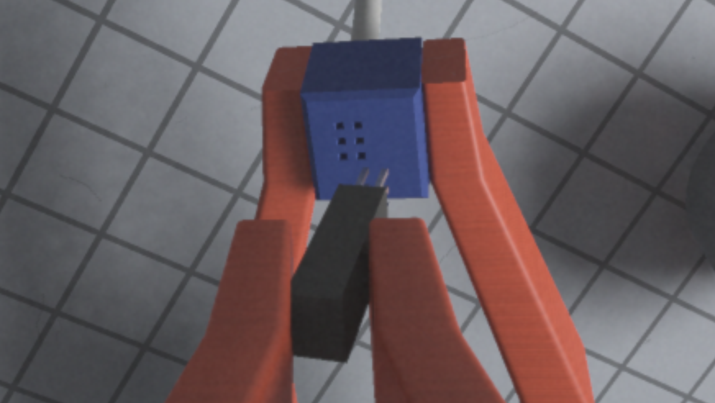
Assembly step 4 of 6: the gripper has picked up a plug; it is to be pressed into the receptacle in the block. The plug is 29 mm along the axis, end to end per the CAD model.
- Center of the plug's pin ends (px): x=376, y=187
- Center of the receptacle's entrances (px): x=350, y=141
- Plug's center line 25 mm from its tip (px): x=326, y=303
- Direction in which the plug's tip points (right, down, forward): [0.28, -0.36, 0.89]
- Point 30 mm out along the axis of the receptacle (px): x=327, y=290
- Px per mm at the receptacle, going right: 7.2
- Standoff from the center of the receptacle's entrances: 7 mm
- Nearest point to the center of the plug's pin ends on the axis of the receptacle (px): x=345, y=171
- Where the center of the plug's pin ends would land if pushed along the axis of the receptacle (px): x=379, y=155
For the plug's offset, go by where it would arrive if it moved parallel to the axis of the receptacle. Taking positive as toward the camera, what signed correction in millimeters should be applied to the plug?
+2 mm
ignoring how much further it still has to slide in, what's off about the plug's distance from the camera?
it's too far
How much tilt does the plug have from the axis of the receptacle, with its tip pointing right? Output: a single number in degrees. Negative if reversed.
9.6
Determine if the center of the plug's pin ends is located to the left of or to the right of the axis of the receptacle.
Right
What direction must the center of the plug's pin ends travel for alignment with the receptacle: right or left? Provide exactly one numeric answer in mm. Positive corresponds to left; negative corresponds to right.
4
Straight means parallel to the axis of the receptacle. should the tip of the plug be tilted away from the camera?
no
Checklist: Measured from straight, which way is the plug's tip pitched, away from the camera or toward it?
The tip is pitched 3.6° away from the camera.
